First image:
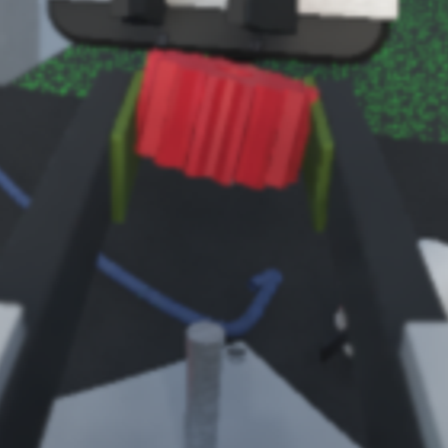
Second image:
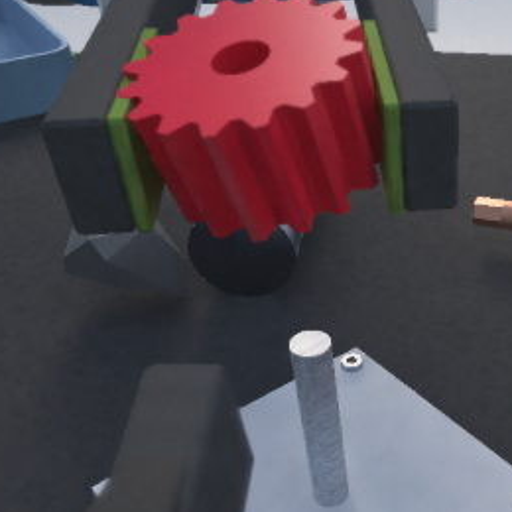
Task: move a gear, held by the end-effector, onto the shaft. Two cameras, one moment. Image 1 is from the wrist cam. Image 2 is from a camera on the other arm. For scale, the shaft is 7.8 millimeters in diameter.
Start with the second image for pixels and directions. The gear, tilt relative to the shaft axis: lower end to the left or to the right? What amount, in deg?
11° right
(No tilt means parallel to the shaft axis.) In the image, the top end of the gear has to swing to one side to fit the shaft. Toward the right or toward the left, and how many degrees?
Toward the right, 11°
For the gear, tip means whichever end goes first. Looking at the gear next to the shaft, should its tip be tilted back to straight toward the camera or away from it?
Its tip should be tilted back toward the camera.
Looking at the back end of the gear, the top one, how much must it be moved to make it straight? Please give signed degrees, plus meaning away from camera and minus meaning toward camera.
+11°
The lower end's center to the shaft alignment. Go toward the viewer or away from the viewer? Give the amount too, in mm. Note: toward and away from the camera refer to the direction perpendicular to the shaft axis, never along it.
4.6 mm away
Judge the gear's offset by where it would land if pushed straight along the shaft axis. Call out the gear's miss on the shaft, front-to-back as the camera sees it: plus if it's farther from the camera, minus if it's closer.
-4.6 mm
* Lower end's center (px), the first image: x=213, y=159
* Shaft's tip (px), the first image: x=205, y=332
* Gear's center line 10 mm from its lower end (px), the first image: x=224, y=111
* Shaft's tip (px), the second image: x=310, y=343
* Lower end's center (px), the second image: x=283, y=162
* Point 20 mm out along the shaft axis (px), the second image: x=297, y=253
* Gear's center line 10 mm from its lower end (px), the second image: x=261, y=108
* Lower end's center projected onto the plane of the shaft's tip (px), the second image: x=311, y=358
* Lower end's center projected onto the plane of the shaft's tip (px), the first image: x=206, y=320
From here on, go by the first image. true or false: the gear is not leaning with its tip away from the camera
true
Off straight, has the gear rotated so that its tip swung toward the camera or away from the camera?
Toward the camera
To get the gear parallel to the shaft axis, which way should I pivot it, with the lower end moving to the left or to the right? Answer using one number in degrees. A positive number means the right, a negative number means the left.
+11
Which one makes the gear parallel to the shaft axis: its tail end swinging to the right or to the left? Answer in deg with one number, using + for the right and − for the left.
-11
